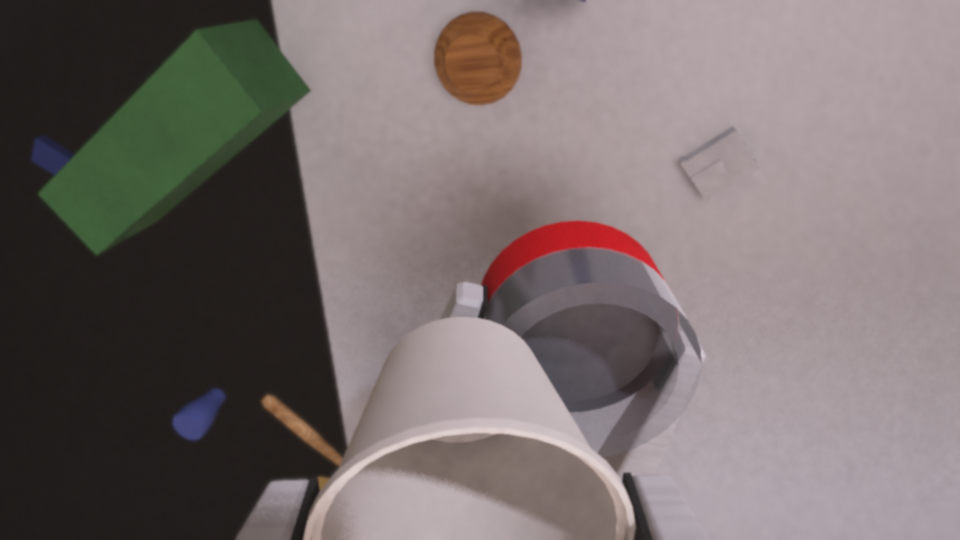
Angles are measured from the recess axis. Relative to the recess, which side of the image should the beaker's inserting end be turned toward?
Right
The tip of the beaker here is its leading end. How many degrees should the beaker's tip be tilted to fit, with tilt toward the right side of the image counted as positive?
3°
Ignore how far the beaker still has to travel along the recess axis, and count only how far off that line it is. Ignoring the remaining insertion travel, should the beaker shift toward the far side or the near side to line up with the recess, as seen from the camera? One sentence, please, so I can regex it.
It should shift toward the far side.
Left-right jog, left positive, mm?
-30.8 mm
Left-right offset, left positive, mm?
30.8 mm
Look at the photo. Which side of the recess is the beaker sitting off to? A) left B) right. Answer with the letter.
A
